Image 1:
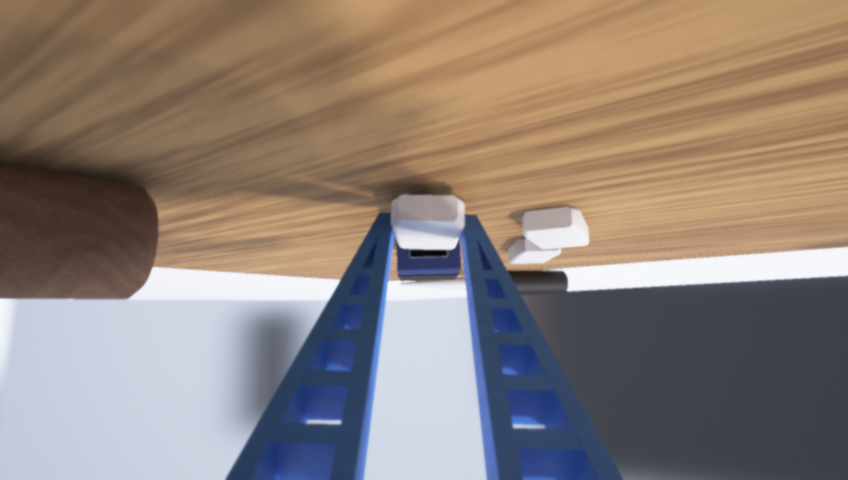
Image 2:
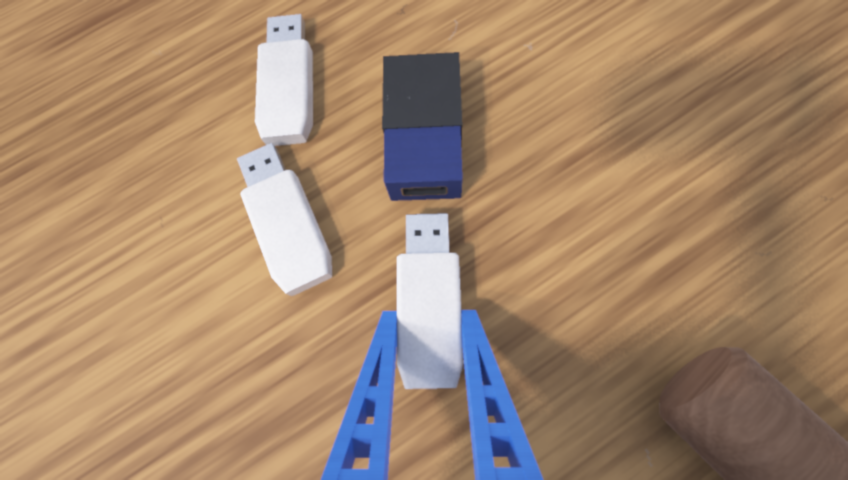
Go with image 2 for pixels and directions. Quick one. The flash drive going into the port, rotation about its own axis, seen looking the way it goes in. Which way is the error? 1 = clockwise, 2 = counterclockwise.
1
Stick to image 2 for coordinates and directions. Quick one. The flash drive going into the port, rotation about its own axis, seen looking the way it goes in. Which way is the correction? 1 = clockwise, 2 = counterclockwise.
2
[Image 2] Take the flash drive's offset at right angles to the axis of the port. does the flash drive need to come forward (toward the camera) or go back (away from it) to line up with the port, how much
forward, 0.9 mm
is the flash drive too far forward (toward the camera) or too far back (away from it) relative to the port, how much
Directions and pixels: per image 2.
too far back, 0.9 mm
